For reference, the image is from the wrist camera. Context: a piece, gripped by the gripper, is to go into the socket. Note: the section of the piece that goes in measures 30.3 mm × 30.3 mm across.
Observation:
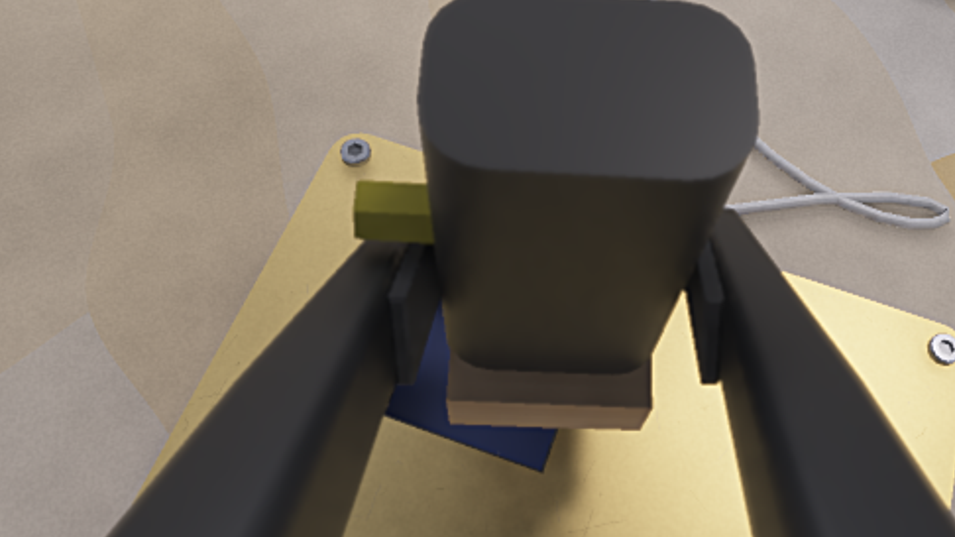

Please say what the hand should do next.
Swing the piece's back end 3° away from the viewer, pivoting on its leading end. Turn it 18° clockwise, as seen from its back end. Shift the piece 9.8 mm to the left and 1.8 mm away from the viewer. Then guide it straight in.
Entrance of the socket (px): (490, 362)
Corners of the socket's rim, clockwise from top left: (444, 265), (594, 317), (540, 469), (378, 411)
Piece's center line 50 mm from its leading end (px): (570, 204)
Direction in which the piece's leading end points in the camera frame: [-0.08, 0.44, 0.90]
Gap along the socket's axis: 17.6 mm
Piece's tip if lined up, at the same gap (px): (490, 326)
